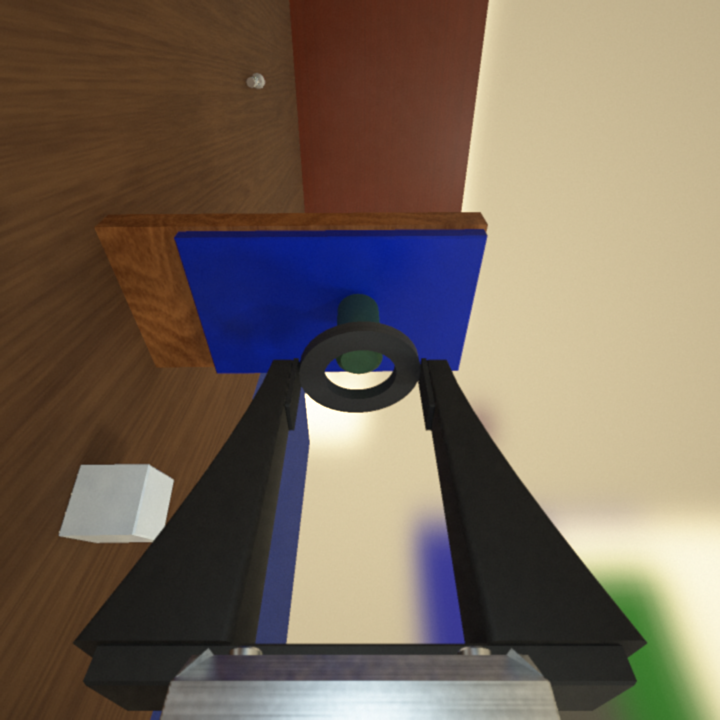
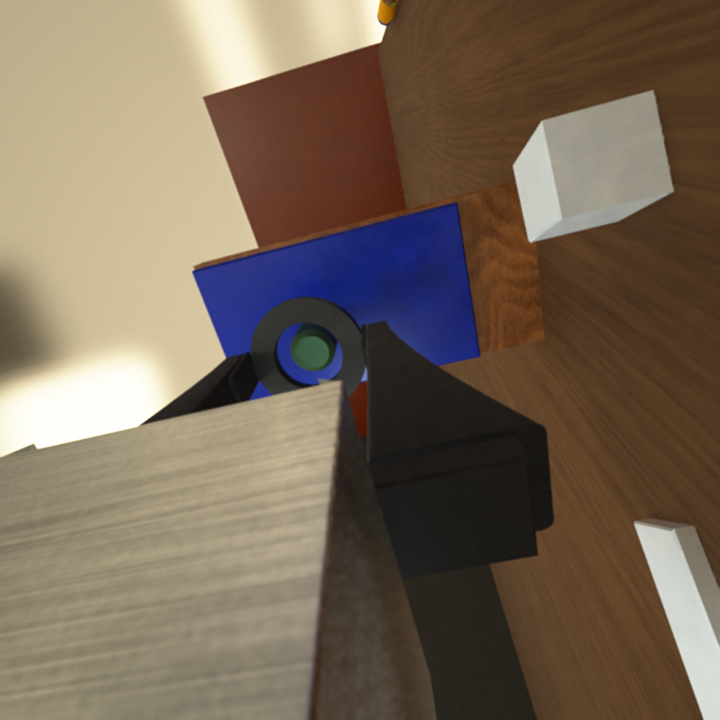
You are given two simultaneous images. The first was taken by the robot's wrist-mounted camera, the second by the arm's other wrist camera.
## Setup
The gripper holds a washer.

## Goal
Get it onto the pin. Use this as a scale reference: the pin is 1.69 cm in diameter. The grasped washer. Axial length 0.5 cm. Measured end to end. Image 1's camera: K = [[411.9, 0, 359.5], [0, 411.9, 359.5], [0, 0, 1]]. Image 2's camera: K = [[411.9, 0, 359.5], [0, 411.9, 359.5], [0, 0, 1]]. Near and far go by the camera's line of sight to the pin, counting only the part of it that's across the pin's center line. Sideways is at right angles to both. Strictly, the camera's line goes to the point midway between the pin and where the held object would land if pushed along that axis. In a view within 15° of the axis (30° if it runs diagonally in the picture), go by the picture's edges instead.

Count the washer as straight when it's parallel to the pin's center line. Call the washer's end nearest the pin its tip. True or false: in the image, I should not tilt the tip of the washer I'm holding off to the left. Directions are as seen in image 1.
True
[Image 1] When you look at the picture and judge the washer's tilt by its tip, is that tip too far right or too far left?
The tip is too far left.
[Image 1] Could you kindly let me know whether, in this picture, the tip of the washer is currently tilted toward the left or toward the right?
The tip is tilted toward the left.
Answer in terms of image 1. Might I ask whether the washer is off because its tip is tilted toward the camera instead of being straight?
Yes
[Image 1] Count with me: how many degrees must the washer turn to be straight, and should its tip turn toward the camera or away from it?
4 degrees, away from the camera.
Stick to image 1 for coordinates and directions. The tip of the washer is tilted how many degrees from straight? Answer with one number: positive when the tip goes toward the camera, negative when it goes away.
+4°
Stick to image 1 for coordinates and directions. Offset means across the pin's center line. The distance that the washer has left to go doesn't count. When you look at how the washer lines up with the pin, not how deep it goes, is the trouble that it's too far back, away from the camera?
Yes
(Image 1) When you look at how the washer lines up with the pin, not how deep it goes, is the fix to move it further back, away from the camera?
No
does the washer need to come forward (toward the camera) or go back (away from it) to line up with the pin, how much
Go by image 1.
forward, 1 mm
